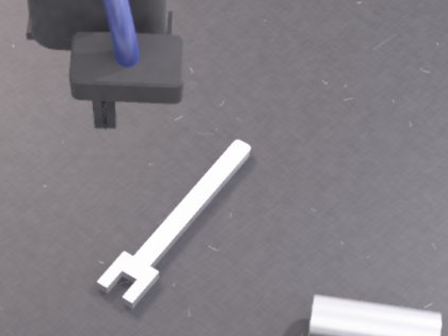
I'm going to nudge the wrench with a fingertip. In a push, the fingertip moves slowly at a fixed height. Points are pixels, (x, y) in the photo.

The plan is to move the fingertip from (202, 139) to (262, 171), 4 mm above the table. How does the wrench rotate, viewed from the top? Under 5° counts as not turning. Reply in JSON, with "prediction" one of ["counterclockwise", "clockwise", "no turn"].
{"prediction": "clockwise"}
